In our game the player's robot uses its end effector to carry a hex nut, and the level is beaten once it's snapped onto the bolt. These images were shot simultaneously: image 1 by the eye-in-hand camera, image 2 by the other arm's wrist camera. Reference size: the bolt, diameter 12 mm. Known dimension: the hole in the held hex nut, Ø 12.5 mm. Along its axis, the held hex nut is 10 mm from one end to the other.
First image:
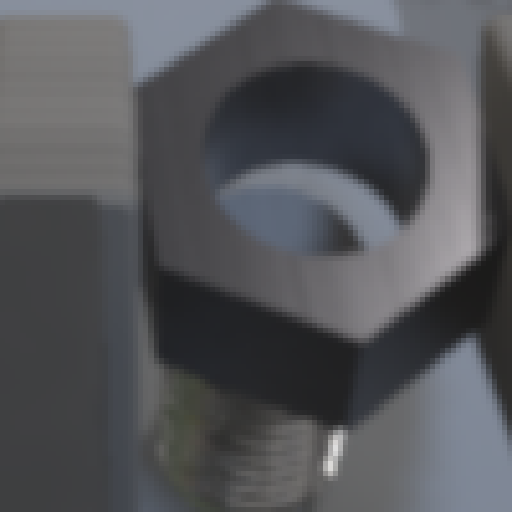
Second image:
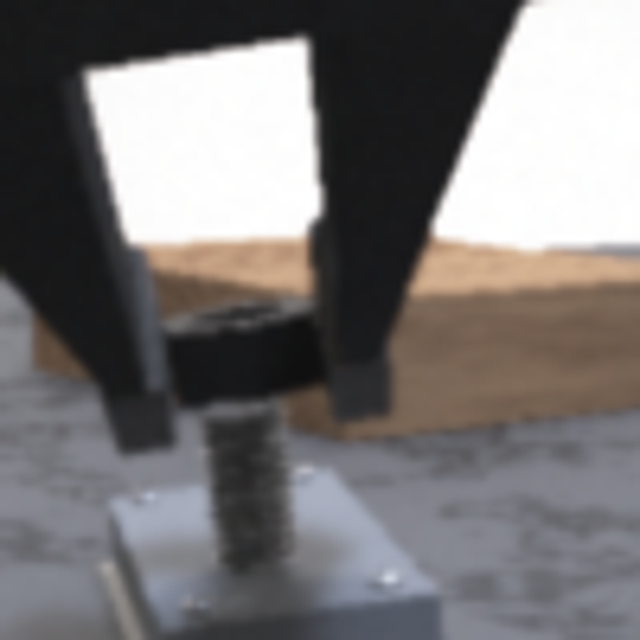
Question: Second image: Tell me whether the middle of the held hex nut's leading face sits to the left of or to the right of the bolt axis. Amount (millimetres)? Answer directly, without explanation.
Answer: 1 mm right
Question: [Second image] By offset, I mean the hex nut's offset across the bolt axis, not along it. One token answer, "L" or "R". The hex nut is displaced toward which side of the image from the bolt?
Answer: R
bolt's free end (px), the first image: [276, 266]
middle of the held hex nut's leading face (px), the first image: [302, 256]
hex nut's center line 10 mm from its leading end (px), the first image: [316, 157]
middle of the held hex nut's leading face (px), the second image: [248, 391]
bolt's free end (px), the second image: [239, 404]
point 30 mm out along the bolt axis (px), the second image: [214, 176]
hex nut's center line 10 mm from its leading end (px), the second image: [237, 315]
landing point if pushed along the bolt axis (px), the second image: [250, 403]
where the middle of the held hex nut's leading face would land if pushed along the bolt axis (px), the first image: [299, 272]
